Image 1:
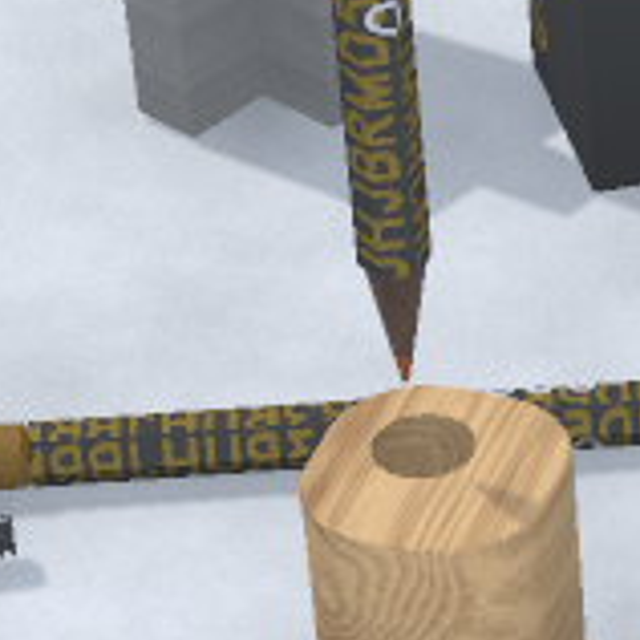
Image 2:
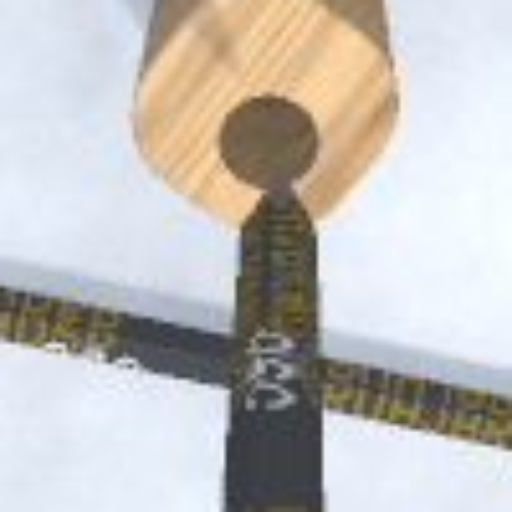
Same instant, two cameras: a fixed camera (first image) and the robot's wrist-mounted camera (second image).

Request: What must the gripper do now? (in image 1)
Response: It's lined up and straight, so slide it straight in.
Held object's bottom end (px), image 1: (405,379)
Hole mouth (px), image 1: (423,446)
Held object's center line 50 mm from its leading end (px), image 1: (375,54)
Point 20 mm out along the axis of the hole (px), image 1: (411,322)
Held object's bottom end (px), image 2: (280,172)
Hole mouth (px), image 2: (268,142)
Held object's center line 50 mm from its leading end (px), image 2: (276,345)
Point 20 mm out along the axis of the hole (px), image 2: (267,200)
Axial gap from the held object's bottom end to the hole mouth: 11 mm
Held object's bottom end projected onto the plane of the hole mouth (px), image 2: (280,141)
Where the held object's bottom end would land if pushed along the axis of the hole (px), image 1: (412,449)
